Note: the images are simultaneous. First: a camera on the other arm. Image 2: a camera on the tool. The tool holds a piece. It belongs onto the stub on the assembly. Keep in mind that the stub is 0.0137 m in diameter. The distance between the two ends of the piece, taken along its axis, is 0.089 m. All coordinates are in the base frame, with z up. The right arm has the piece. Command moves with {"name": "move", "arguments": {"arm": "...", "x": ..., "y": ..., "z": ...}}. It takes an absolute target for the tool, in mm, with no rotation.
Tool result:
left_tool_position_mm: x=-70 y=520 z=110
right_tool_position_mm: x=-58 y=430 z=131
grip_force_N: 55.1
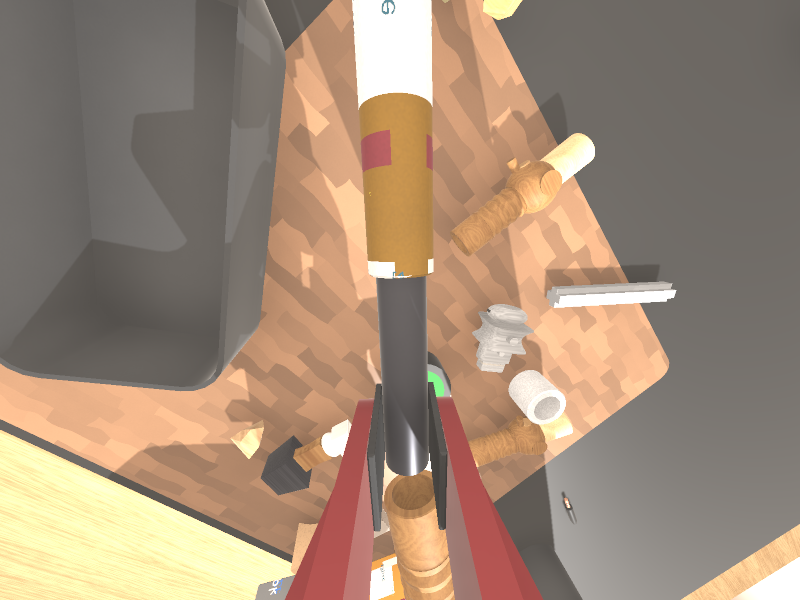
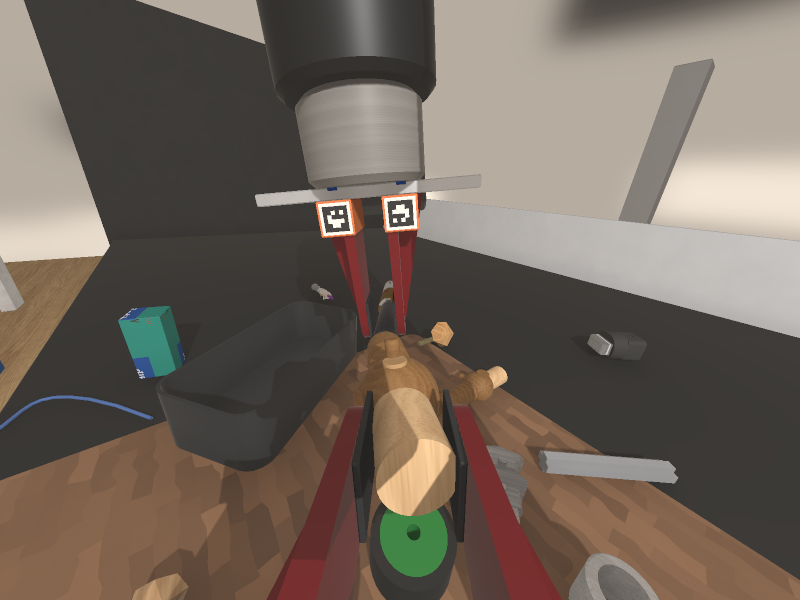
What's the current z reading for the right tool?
131 mm
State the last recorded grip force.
55.1 N
